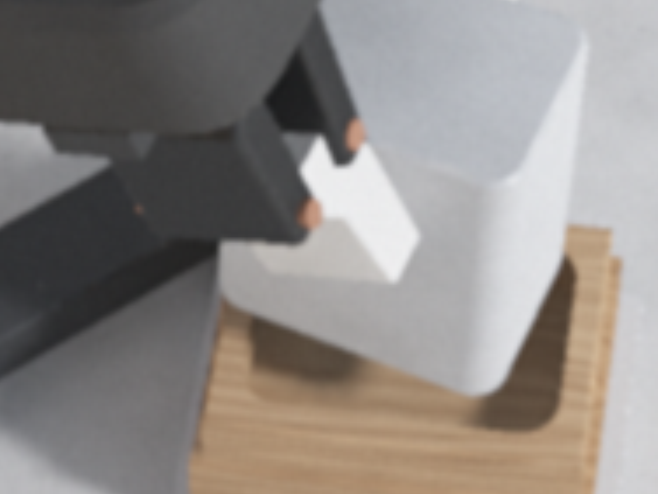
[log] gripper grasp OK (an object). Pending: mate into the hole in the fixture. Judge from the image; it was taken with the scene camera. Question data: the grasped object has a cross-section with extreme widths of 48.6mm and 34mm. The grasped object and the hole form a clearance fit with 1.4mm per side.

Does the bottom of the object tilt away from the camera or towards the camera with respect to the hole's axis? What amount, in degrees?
away, 1 deg

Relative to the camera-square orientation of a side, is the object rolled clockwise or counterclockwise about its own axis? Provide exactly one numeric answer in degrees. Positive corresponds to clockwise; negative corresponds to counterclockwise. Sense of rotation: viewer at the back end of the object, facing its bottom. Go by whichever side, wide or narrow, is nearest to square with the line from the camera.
20

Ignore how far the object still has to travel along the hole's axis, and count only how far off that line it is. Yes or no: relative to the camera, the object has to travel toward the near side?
Yes

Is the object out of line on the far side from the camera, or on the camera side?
On the far side from the camera, 5 mm.

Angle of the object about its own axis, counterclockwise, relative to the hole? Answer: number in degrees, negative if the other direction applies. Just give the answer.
-15

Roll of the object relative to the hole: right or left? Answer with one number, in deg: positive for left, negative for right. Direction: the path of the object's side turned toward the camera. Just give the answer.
15
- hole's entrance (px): (411, 322)
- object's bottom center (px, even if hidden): (391, 270)
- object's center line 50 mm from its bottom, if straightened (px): (394, 85)
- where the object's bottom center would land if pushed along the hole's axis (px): (391, 296)
